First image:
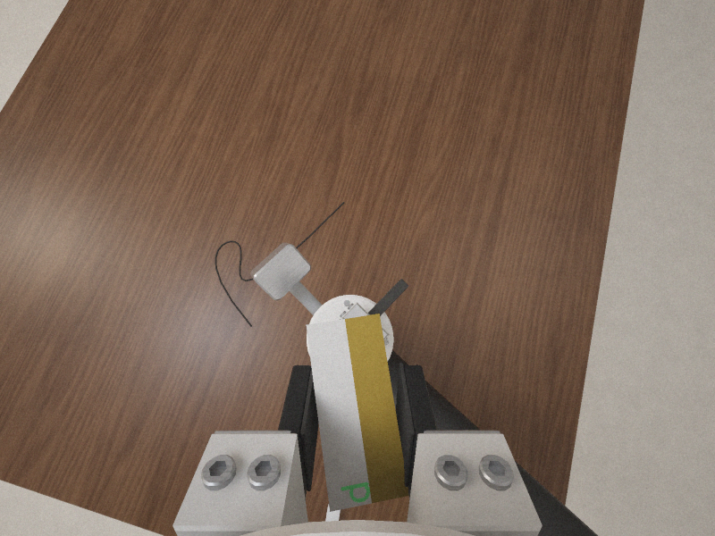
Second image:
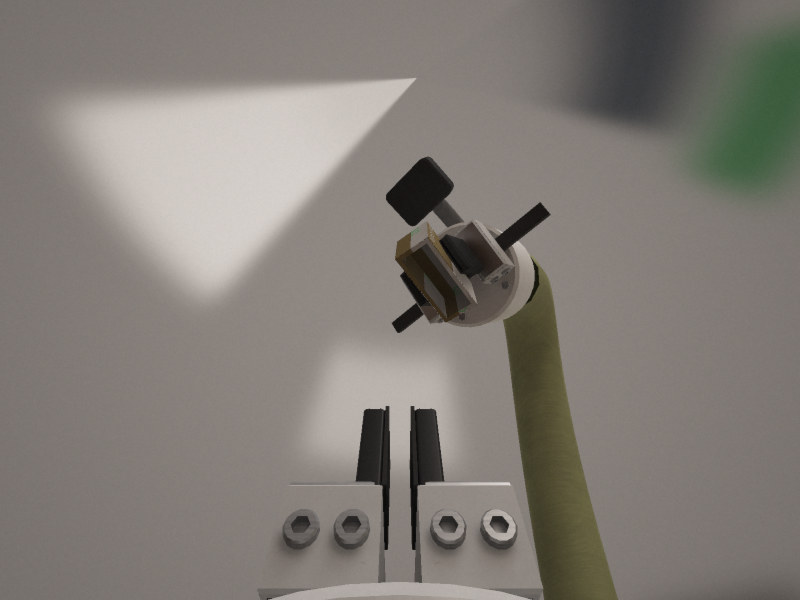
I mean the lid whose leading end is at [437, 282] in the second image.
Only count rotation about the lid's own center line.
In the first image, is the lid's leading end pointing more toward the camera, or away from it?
Away
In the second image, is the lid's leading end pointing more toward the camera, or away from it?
Toward
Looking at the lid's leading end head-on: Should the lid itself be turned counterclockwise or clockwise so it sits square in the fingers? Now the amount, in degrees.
9° counterclockwise
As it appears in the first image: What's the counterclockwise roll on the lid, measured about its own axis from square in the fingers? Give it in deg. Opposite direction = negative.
9
